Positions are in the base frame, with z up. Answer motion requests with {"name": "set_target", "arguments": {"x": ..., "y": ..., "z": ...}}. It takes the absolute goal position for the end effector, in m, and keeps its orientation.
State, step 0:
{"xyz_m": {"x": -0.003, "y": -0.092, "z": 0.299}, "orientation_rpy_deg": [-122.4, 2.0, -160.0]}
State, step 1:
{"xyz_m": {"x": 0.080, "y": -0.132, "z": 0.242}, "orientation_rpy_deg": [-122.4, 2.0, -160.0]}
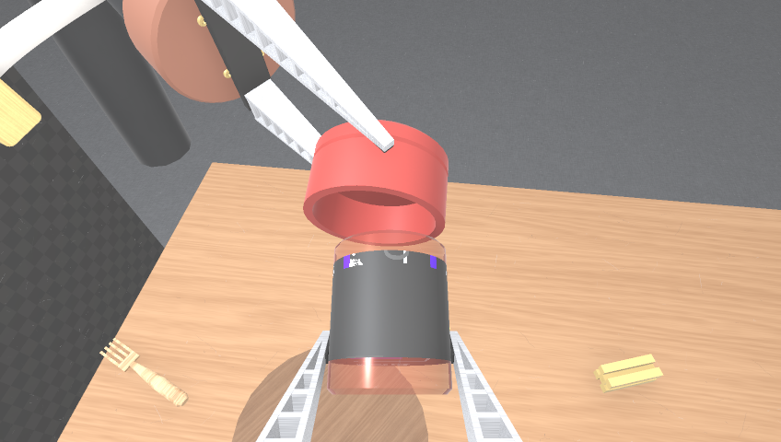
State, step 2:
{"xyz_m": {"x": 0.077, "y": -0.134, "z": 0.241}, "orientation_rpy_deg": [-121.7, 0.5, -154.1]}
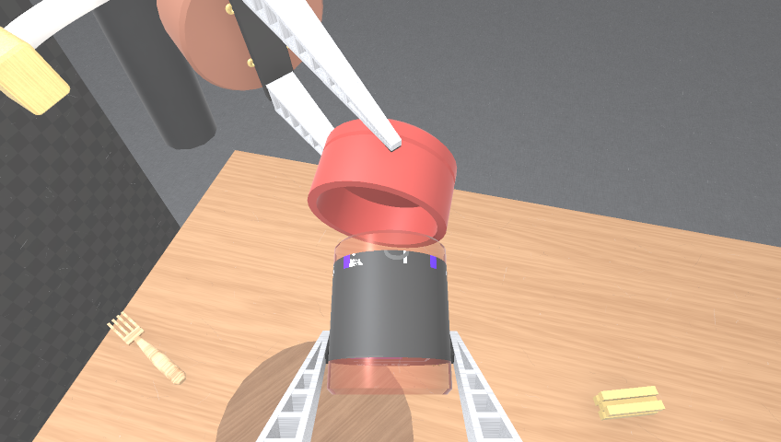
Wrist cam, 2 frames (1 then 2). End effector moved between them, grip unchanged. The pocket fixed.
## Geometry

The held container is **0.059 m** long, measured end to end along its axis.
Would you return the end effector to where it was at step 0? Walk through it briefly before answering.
Now at {"x": 0.077, "y": -0.134, "z": 0.241}
Move by {"x": -0.080, "y": 0.042, "z": 0.058}
x: 0.077 - 0.080 = -0.003
y: -0.134 + 0.042 = -0.092
z: 0.241 + 0.058 = 0.299
Answer: {"name": "set_target", "arguments": {"x": -0.003, "y": -0.092, "z": 0.299}}
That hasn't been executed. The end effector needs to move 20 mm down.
{"name": "set_target", "arguments": {"x": 0.077, "y": -0.134, "z": 0.221}}
